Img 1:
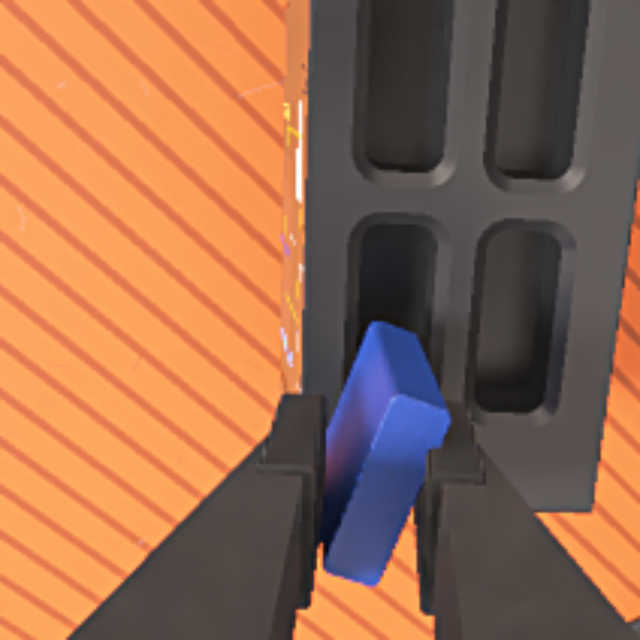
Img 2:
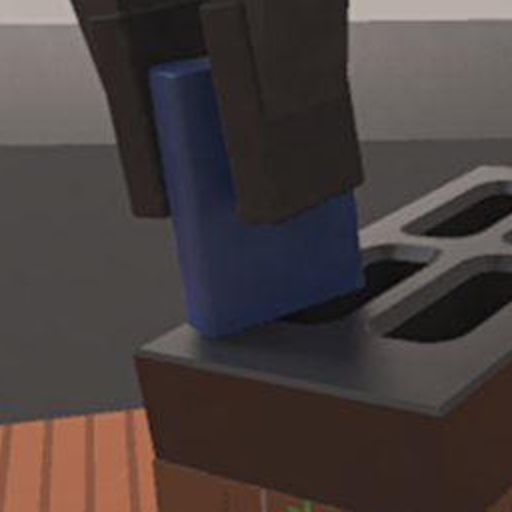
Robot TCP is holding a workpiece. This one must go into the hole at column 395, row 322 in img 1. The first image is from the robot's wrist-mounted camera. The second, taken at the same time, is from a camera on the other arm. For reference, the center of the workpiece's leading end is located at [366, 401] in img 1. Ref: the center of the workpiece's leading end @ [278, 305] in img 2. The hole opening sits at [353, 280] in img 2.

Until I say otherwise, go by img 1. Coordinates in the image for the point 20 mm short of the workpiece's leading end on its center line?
[375, 448]
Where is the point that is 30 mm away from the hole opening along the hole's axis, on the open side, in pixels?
[407, 382]
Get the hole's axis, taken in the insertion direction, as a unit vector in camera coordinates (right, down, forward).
[-0.06, -0.36, 0.93]
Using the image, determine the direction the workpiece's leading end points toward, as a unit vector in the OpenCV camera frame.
[-0.10, -0.36, 0.93]
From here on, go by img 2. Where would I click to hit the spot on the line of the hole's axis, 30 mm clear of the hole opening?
[326, 80]
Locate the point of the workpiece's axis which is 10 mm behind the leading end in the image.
[270, 239]
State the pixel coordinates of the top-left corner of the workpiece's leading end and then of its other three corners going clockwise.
[184, 324], [337, 273], [368, 286], [212, 341]
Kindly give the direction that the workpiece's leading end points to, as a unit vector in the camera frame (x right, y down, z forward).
[0.08, 0.93, 0.36]
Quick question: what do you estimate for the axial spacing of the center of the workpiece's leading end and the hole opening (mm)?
0.5 mm
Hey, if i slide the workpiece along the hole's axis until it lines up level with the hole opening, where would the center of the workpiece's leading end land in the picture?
[279, 308]
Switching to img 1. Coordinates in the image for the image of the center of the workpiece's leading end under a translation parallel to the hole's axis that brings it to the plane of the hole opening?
[366, 400]
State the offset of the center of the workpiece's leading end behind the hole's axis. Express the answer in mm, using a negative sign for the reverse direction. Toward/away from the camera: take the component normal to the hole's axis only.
11.9
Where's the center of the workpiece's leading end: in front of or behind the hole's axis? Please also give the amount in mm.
behind, 11.9 mm
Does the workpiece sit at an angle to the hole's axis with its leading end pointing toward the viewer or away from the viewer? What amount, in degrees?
toward, 1°
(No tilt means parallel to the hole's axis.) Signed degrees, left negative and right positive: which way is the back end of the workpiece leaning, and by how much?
+3°
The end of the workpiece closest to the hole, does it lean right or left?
It leans left.
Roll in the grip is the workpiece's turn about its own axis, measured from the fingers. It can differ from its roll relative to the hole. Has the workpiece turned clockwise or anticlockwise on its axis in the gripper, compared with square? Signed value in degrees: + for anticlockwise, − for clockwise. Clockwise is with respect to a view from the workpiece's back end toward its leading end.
-19
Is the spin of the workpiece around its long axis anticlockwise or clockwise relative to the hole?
clockwise
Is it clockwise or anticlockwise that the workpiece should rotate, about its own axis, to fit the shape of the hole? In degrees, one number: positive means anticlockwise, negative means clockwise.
19
